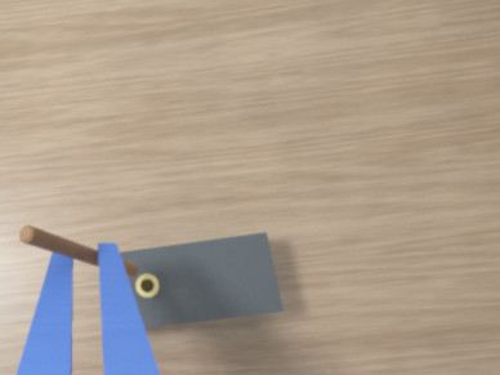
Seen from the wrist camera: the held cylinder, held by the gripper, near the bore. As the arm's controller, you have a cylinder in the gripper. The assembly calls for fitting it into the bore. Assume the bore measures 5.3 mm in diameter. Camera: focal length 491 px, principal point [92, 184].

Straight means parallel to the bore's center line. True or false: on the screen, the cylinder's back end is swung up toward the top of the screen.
True
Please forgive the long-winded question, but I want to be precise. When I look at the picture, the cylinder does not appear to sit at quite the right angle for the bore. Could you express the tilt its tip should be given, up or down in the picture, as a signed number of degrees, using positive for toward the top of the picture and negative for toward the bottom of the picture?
+5°
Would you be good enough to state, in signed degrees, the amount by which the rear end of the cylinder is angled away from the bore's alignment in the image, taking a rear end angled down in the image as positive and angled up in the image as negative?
-5°
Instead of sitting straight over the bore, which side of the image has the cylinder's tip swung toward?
Right
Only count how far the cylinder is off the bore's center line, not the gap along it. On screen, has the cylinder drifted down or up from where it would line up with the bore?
Up
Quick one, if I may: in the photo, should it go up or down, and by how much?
Down, 5 mm
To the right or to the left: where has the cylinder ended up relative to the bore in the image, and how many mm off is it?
To the left, 5 mm
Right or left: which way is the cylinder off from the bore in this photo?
It's off to the left.
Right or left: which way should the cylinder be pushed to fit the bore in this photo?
It should be pushed to the right.
